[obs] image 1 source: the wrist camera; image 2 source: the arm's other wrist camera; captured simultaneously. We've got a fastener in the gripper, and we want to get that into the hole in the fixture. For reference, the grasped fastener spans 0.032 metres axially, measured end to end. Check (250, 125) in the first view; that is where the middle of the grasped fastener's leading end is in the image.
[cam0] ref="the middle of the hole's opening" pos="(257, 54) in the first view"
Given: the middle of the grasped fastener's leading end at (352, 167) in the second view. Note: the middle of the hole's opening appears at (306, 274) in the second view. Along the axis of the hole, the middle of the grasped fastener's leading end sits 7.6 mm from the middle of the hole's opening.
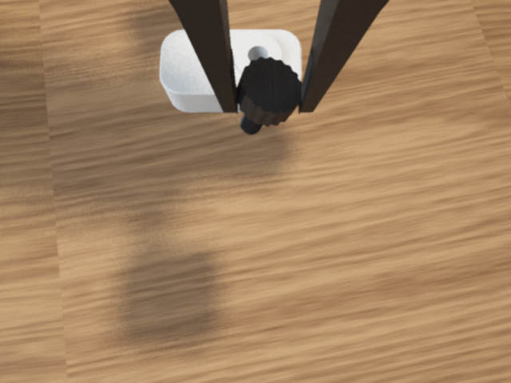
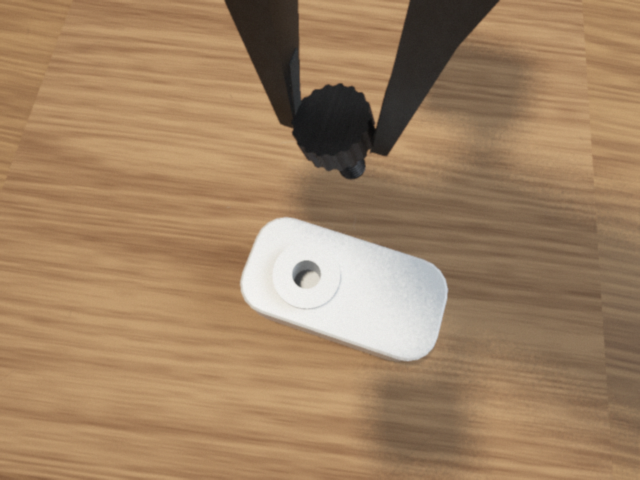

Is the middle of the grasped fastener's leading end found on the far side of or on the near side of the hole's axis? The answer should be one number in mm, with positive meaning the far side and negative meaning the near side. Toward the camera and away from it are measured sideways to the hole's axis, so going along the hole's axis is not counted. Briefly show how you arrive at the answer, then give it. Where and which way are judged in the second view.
The second view: bottom at (352, 167), hole at (306, 274)
The first view: bottom at (250, 125), hole at (257, 54)
Let g be the gap along the axis, d the offset away from the second view's camera, and s the offset to the right in the second view
s ≈ 12.2 mm
In the second view it looks 36.8 mm out along the axis: 0.21 g + 0.96 d - 0.19 s = 36.8
In the first view it looks -29.7 mm out along the axis: 0.56 g - 0.81 d - 0.18 s = -29.7
Solving: g = 7.5 mm, d = 39.1 mm
Answer: 39.1
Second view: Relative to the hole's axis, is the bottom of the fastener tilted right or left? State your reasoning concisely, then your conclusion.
Bottom at (352, 167)
30 mm back along its center line: (332, 123)
If it were straight, that would be at (361, 121)
The difference has a component of 29.3 px left
At about 3.41 px/mm, that's 29.3 / 3.41 = 8.6 mm
Its top leans asin(8.6 / 30) = 17° that way, so its bottom points right
Answer: Right
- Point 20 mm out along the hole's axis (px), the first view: (258, 27)
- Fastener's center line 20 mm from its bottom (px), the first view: (262, 102)
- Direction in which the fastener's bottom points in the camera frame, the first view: [-0.27, 0.28, 0.92]
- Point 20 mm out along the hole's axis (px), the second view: (305, 260)
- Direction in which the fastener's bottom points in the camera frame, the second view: [0.27, 0.28, 0.92]
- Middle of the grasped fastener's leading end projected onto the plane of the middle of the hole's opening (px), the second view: (350, 176)
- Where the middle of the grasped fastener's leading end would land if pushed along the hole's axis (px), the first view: (250, 131)
